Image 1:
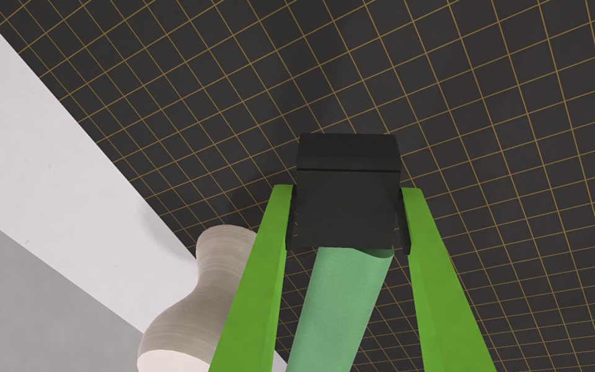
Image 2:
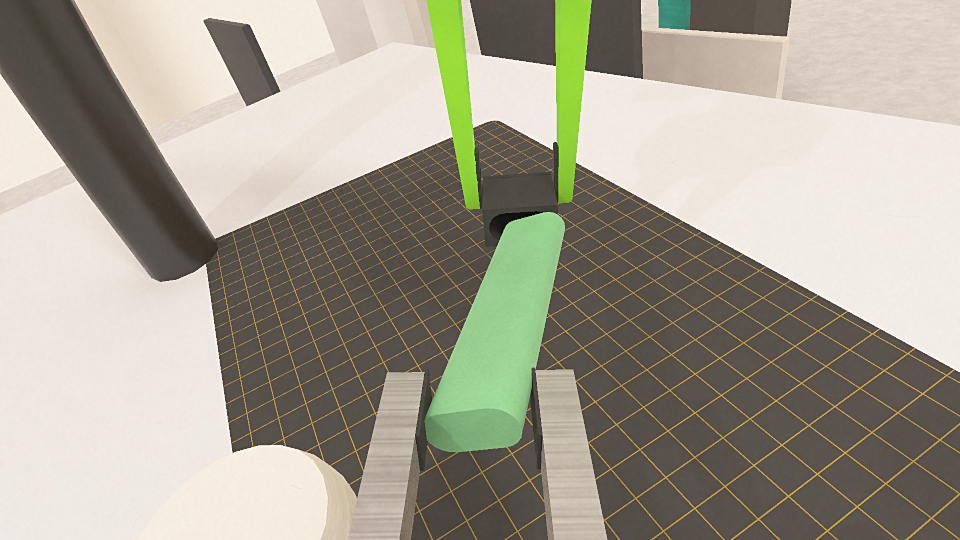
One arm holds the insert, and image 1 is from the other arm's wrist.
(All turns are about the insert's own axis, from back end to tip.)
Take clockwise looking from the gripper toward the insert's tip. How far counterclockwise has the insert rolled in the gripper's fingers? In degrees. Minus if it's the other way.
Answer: +20
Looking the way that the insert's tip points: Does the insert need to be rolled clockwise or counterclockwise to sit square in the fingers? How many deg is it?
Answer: clockwise, 20°
